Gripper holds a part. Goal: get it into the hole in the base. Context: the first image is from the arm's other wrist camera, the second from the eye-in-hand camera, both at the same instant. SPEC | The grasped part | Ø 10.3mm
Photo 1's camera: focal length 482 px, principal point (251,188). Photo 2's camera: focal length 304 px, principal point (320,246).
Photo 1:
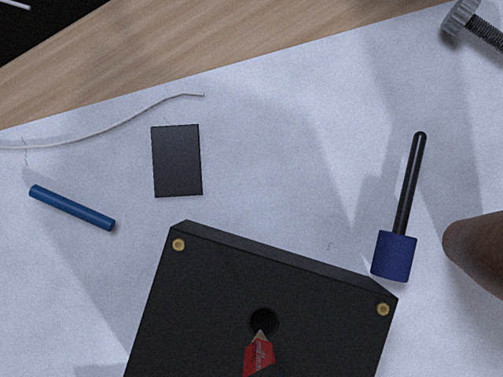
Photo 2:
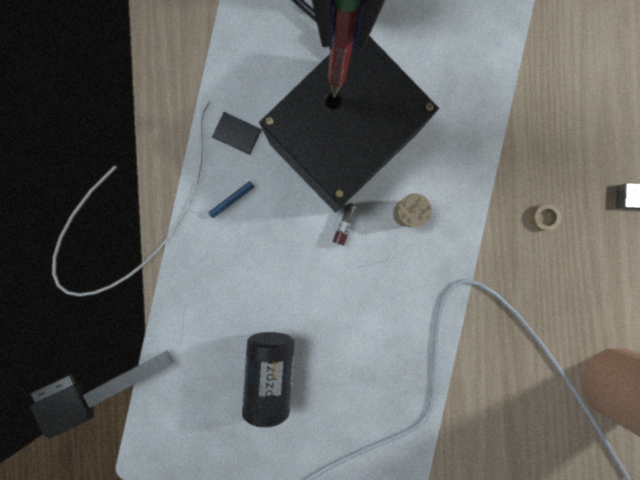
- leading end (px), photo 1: (260,331)
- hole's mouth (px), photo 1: (263,322)
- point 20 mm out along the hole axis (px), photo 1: (264,338)
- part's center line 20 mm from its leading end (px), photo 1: (260,350)
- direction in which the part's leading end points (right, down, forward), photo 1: [0.02, -0.03, 1.00]
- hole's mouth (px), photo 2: (333,100)
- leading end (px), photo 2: (334,96)
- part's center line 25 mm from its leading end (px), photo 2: (336,75)
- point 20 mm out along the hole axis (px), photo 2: (334,84)
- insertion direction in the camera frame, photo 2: [0.00, 0.00, 1.00]
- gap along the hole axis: 8.7 mm
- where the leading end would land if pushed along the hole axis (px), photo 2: (333,102)
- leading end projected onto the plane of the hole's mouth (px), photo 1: (260,324)
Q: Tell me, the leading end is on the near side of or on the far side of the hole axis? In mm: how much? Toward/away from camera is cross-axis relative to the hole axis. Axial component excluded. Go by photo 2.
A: 1.5 mm to the near side
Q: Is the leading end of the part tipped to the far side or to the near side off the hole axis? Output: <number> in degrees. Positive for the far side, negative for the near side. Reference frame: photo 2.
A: +2
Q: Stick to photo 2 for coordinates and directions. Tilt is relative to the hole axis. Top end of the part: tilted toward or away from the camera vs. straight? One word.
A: toward
